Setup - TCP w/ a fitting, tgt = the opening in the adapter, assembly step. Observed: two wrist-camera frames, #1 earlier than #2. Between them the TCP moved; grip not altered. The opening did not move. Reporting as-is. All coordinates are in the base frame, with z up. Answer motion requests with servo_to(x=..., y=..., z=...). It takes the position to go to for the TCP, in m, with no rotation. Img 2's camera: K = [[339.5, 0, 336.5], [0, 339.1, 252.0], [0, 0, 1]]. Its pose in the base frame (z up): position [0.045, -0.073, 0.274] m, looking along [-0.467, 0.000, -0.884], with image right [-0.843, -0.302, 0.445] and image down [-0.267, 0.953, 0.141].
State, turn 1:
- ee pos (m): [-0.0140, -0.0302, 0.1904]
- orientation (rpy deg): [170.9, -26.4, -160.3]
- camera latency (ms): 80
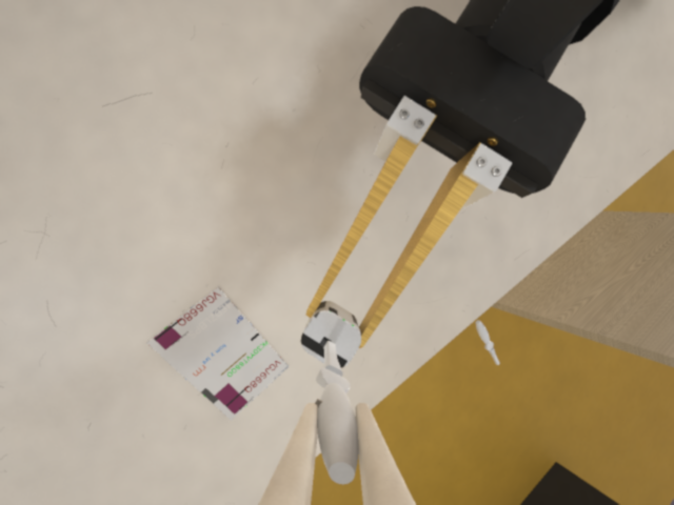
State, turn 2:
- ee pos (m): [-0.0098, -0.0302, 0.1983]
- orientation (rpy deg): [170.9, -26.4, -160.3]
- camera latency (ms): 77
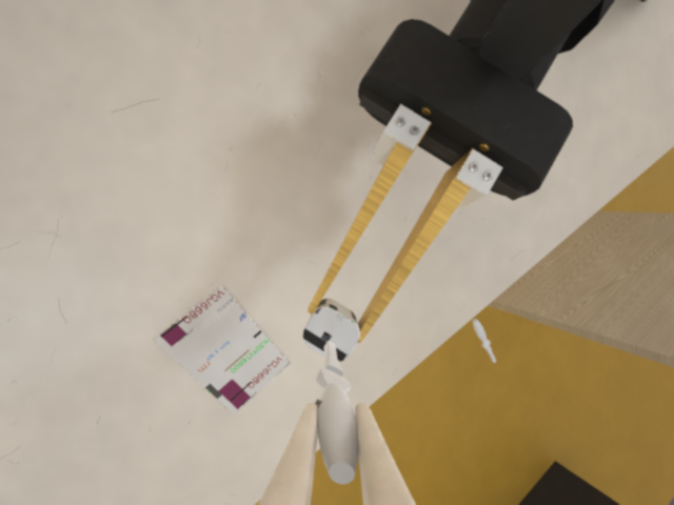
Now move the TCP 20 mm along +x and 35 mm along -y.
servo_to(x=0.0102, y=-0.0652, z=0.1983)

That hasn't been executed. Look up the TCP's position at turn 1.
[-0.0140, -0.0302, 0.1904]

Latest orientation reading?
[170.9, -26.4, -160.3]

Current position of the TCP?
[-0.0098, -0.0302, 0.1983]
